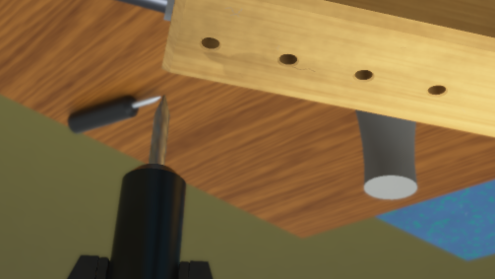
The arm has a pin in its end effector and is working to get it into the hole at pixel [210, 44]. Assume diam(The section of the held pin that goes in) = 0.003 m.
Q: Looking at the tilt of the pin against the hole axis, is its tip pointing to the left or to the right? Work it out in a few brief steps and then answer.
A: Tip at (164, 95)
30 mm back along its center line: (147, 243)
If it were straight, that would be at (137, 243)
The difference has a component of 9.9 px to the right
At about 6.01 px/mm, that's 9.9 / 6.01 = 1.6 mm
Its tail end leans asin(1.6 / 30) = 3° that way, so its tip points to the left
So: Left

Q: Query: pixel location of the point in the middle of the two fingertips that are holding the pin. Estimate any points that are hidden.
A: (145, 267)

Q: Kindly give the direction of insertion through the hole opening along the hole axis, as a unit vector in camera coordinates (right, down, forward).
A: [0.09, -0.82, 0.57]

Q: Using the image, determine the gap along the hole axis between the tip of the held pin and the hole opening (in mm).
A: 13.7

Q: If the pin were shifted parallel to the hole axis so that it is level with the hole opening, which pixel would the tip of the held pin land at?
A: (174, 40)
